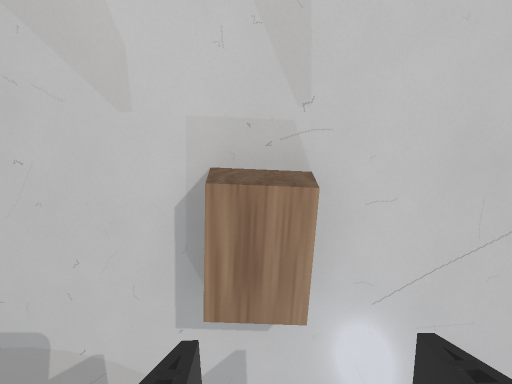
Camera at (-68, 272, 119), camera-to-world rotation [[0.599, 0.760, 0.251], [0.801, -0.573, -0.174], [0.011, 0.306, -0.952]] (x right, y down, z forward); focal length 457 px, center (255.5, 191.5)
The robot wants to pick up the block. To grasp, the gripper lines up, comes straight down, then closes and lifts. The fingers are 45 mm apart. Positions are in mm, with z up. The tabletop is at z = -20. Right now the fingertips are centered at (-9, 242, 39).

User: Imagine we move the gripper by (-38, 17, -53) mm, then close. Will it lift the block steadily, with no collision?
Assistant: No
